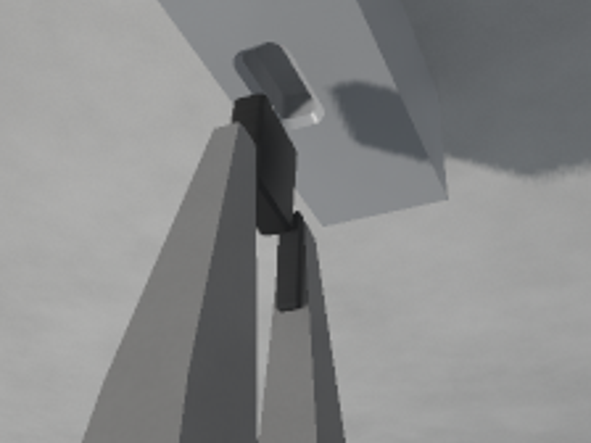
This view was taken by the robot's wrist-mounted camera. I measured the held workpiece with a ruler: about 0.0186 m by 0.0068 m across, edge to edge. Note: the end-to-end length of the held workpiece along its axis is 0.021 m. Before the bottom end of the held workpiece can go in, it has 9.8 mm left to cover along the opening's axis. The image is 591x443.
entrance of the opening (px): [280, 89]
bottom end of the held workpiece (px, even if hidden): [267, 126]
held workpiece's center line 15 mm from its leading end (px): [260, 184]
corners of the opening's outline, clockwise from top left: [237, 59], [277, 46], [319, 116], [282, 127]
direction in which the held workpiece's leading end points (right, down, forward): [0.07, -0.80, 0.60]
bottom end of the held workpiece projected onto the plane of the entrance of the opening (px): [271, 91]
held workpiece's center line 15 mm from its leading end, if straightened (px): [260, 185]

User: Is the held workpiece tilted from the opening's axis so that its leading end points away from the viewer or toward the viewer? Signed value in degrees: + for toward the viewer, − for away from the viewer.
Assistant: -1

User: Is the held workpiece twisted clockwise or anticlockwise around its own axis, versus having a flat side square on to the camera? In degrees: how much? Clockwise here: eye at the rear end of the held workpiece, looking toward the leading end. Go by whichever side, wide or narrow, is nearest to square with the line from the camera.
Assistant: 28° anticlockwise

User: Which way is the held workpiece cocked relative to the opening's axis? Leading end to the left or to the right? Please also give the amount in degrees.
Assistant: 0°

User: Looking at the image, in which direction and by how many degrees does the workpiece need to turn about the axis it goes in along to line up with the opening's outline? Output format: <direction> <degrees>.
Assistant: counterclockwise 4

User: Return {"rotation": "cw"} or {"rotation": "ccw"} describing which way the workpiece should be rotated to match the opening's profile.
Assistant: {"rotation": "ccw"}
